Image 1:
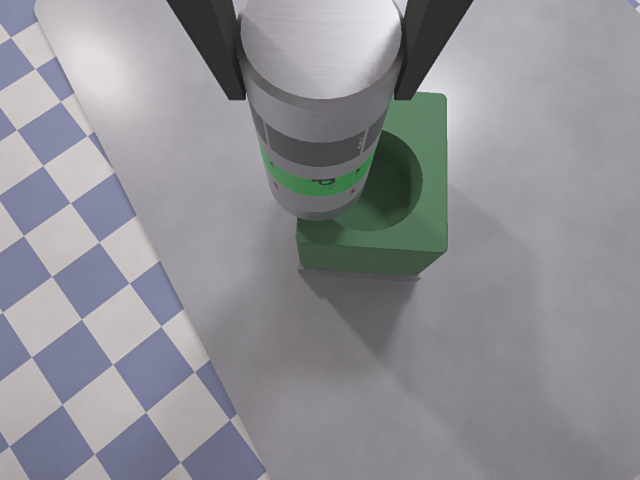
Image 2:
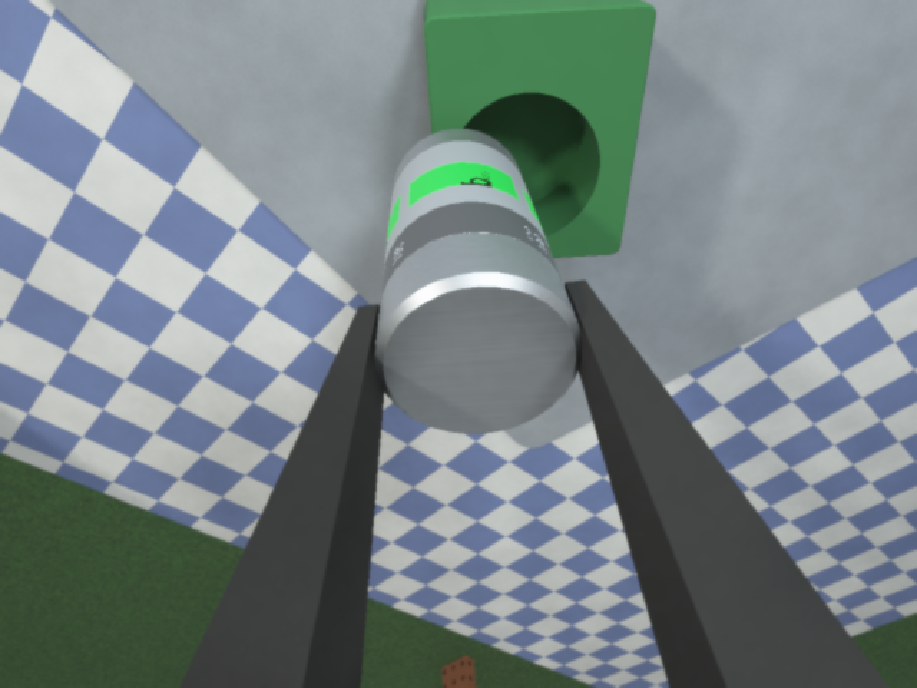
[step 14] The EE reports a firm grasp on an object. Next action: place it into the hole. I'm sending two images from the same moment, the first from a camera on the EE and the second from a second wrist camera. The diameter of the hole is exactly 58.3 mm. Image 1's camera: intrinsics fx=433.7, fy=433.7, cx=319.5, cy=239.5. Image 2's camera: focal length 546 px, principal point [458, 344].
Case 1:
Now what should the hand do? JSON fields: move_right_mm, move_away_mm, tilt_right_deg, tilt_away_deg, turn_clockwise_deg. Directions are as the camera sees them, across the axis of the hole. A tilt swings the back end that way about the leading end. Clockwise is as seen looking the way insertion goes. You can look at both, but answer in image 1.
{"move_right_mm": 25.4, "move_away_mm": 5.6, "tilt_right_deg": -1, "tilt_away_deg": 0, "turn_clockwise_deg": 0}
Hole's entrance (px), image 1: [366, 177]
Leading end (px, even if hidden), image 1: [316, 176]
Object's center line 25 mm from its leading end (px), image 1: [317, 153]
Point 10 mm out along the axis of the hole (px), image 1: [369, 169]
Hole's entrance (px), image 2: [524, 173]
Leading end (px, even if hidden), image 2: [457, 193]
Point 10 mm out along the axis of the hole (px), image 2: [527, 183]
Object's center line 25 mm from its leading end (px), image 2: [461, 222]
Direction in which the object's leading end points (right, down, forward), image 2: [-0.05, -0.61, 0.79]
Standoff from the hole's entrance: 6 mm
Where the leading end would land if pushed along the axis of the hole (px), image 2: [457, 187]
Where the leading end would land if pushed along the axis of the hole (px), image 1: [316, 180]

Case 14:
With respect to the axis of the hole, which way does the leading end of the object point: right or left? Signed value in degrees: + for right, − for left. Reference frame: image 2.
-1
